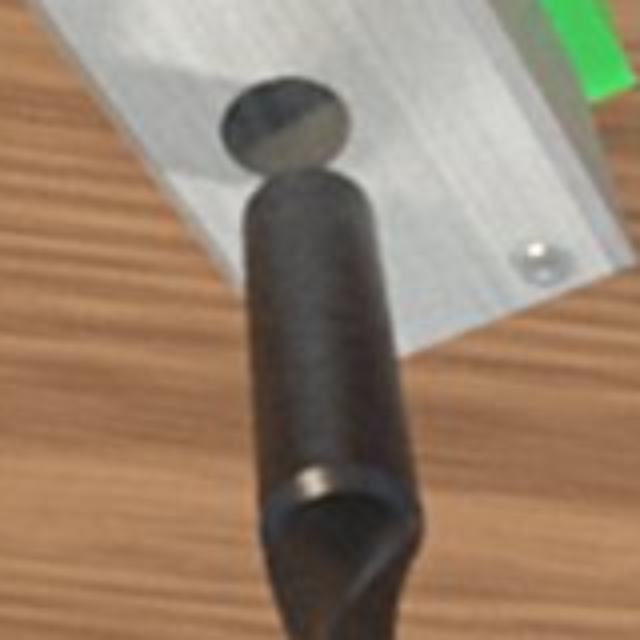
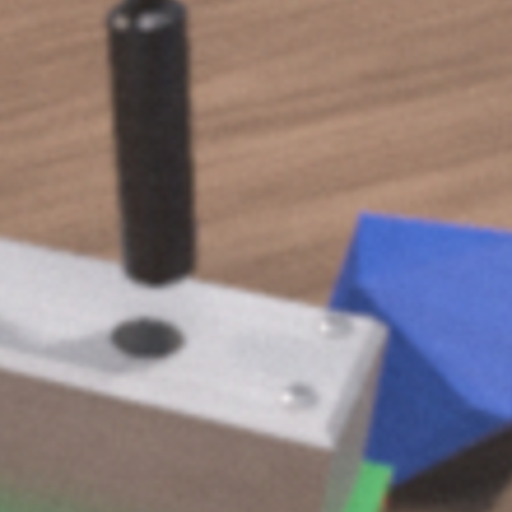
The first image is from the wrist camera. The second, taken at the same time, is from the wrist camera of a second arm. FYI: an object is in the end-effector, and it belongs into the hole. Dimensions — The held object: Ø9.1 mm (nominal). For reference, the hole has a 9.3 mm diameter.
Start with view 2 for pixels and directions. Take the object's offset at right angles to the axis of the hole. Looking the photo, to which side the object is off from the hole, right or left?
Right

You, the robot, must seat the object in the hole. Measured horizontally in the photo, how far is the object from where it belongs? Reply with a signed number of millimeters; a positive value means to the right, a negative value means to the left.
+0.8 mm

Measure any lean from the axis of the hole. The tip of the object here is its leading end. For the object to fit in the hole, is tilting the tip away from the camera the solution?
Yes

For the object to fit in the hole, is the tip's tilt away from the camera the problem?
No

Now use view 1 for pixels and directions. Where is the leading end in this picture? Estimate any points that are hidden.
[307, 217]

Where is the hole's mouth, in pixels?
[285, 128]

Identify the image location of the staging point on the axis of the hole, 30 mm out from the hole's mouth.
[323, 443]

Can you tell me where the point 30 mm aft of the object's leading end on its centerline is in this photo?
[339, 508]

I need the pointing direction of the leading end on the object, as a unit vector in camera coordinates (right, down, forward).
[0.03, -0.48, 0.88]

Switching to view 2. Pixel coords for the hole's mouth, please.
[147, 338]

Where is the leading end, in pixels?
[160, 274]

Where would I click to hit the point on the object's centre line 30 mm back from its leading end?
[147, 29]

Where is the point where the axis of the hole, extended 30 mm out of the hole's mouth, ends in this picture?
[167, 115]

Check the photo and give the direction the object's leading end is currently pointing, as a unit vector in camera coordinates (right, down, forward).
[0.14, 0.83, 0.53]

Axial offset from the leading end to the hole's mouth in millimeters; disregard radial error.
9.1 mm

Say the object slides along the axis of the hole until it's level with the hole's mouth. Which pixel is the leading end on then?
[154, 337]

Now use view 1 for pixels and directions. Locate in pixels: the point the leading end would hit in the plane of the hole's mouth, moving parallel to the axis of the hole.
[296, 132]
